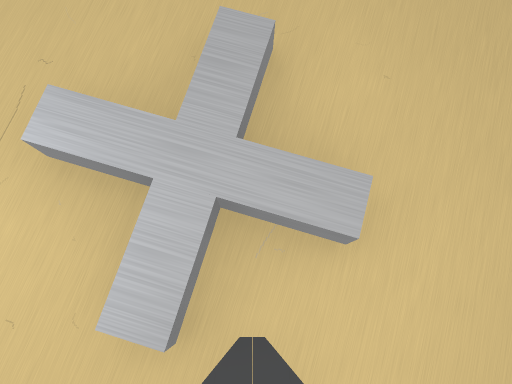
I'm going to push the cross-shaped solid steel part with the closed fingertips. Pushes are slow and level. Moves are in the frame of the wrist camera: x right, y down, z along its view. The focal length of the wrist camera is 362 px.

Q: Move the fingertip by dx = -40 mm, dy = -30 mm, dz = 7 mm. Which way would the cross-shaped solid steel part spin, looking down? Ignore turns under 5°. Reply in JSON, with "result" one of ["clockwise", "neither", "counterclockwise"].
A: {"result": "clockwise"}
